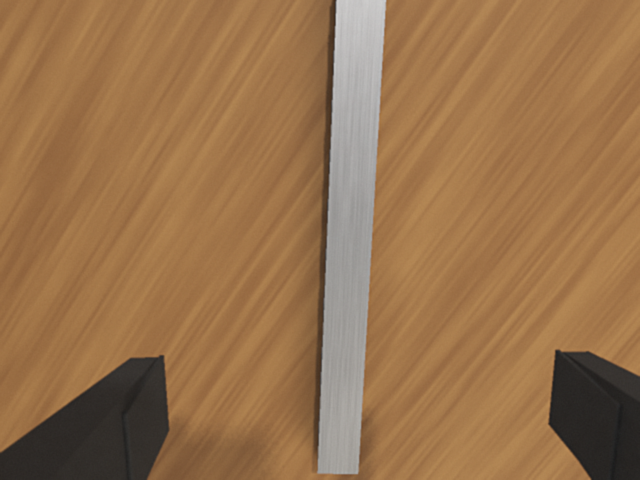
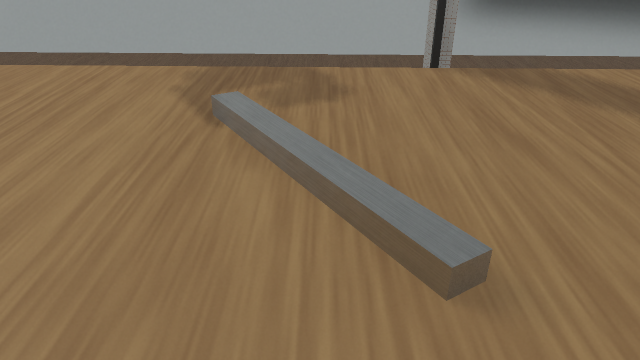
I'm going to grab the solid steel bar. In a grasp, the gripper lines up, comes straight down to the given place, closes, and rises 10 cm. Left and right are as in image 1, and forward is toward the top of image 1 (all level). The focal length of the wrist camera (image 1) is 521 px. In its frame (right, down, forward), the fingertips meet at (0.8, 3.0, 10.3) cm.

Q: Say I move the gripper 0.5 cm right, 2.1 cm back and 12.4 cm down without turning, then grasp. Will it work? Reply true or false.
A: true

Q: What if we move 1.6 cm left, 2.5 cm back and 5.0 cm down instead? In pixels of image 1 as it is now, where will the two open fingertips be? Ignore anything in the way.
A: (162, 387) and (415, 383)

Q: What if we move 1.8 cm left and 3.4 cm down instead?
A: (131, 328) and (423, 325)
